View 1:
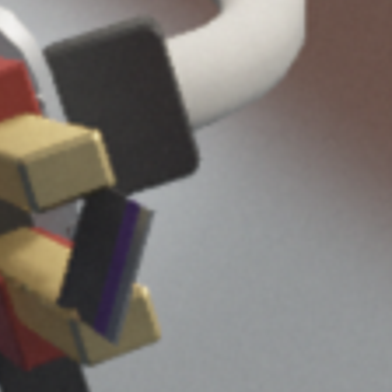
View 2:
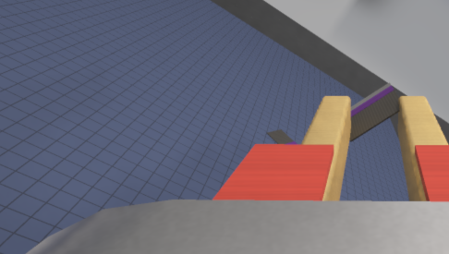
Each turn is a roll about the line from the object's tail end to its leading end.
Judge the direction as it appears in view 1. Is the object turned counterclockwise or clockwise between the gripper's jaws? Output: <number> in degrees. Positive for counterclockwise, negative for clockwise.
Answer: -31
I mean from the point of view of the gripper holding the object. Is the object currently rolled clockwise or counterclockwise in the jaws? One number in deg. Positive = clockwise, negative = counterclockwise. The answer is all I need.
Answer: -31
